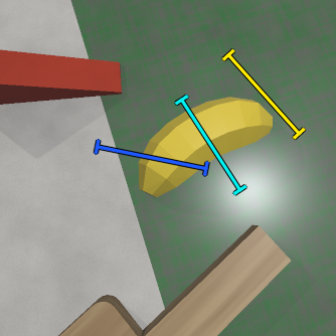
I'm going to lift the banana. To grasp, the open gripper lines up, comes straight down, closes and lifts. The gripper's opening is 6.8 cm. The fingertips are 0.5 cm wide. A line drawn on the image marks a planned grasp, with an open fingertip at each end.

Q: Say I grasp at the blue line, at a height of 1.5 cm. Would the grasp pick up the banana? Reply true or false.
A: false
